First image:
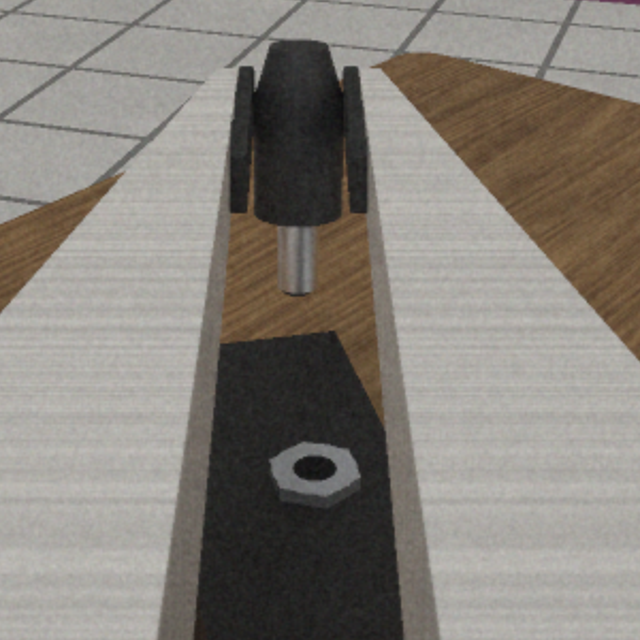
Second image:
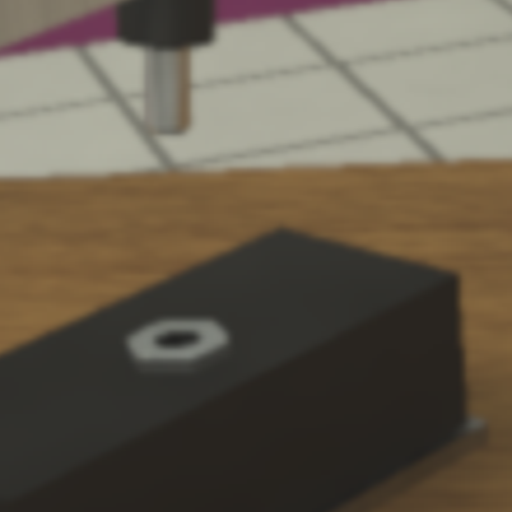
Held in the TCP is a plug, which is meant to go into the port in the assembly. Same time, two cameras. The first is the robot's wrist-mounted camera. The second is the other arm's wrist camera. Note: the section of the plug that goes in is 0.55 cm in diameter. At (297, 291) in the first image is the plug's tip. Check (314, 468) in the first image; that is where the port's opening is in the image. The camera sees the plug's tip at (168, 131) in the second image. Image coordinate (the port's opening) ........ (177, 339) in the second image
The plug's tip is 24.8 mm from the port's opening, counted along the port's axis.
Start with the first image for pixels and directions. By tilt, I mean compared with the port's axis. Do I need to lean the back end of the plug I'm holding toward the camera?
Yes.
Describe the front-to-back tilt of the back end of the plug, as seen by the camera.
Leaning away from the camera
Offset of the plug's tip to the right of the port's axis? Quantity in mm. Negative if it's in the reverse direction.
-2.4
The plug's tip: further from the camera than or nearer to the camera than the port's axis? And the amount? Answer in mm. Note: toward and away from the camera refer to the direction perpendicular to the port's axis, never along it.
further, 3.8 mm
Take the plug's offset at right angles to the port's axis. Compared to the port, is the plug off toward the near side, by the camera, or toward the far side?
Toward the far side, 3.8 mm.
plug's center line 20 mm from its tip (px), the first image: (298, 146)
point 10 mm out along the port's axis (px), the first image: (314, 404)
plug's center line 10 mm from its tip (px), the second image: (166, 47)
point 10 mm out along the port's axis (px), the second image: (167, 263)
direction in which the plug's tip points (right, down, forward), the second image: [-0.04, 0.89, 0.46]
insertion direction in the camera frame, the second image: [0.05, 0.86, 0.51]
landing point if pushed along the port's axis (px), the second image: (193, 325)
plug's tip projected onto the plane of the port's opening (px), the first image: (297, 452)
